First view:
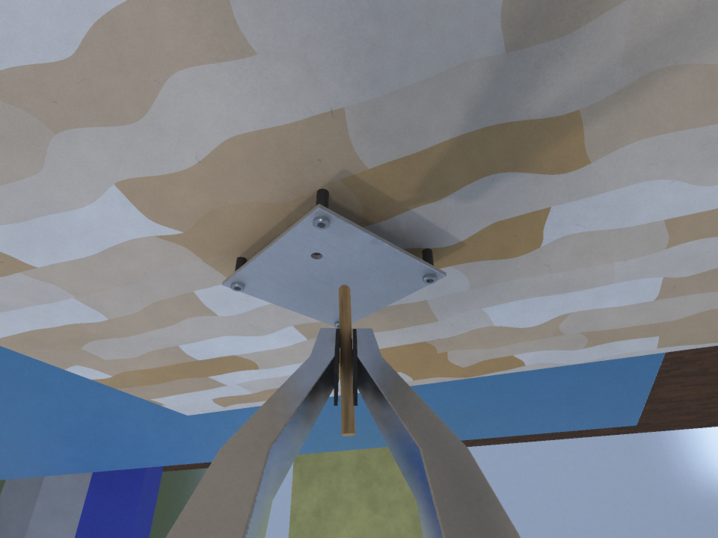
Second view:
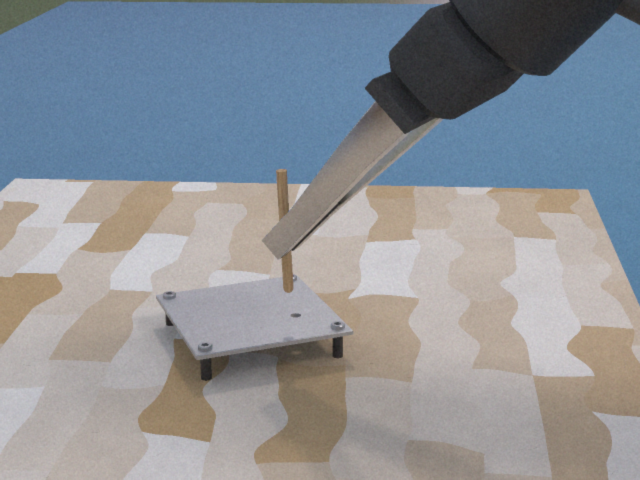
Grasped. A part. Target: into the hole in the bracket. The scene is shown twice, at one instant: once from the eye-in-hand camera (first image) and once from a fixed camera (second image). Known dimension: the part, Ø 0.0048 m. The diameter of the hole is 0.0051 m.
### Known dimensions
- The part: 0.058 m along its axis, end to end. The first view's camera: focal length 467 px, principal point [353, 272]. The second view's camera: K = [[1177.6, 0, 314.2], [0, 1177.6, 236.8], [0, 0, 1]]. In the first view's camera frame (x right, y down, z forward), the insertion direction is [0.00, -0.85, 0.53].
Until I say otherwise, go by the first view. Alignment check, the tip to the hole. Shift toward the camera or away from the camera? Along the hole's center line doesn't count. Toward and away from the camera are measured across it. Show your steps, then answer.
The first view: tip at [344, 285], hole at [316, 256]
The second view: tip at [288, 292], hole at [295, 315]
Let g be the gap along the axis, d the offset away from the first view's camera, and s the offset to the right in the first view
s ≈ 11.9 mm
In the first view it looks 11.3 mm out along the axis: 0.83 g + 0.56 d - 0.02 s = 11.3
In the second view it looks -3.0 mm across the axis (right is positive): -0.84 d - 0.54 s = -3.0
Solving: g = 16.7 mm, d = -4.1 mm
Answer: away

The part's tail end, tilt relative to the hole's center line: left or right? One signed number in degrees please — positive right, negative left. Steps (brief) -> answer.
Tip at [344, 285]
50 mm back along its center line: [347, 410]
If it were straight, that would be at [342, 409]
The difference has a component of 5.1 px right
At about 2.86 px/mm, that's 5.1 / 2.86 = 1.8 mm
Its tail end leans asin(1.8 / 50) = 2° that way, so its tip points left
Answer: 2

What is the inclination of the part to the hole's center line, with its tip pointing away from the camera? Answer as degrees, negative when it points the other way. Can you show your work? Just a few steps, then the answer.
Tip at [344, 285]
50 mm back along its center line: [347, 410]
If it were straight, that would be at [342, 409]
The difference has a component of 1.0 px away from the camera
At about 0.81 px/mm, that's 1.0 / 0.81 = 1.2 mm
Its tail end leans asin(1.2 / 50) = 1° that way, so its tip points toward the camera
Answer: -1
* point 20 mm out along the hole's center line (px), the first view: [314, 296]
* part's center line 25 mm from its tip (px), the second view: [285, 241]
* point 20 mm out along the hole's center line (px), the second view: [295, 275]
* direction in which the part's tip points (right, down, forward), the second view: [0.05, 0.94, 0.35]
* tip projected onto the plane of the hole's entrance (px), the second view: [289, 325]
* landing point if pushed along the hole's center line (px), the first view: [344, 251]
